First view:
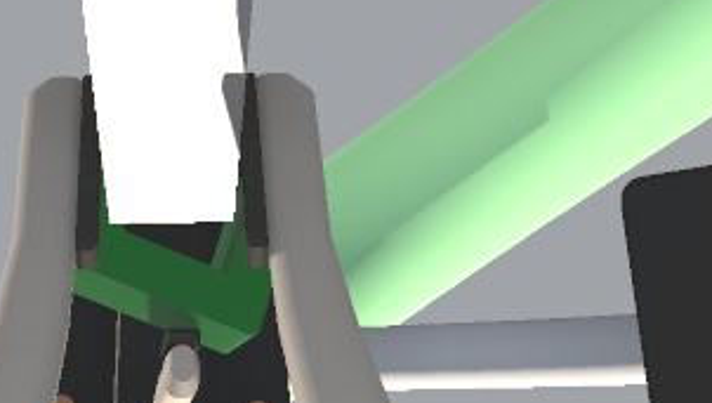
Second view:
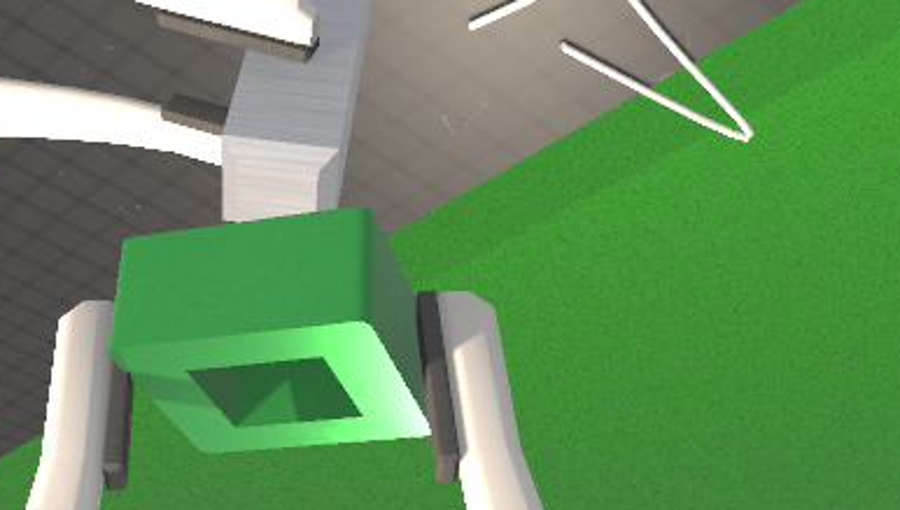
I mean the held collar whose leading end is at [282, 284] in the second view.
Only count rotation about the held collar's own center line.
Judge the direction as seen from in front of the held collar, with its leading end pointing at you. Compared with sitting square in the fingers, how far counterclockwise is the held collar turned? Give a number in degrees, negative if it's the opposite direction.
-18
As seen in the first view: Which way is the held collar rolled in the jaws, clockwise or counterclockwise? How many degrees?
Clockwise, 18°
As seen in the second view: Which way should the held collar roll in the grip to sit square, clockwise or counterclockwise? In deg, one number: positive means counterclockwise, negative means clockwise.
-18
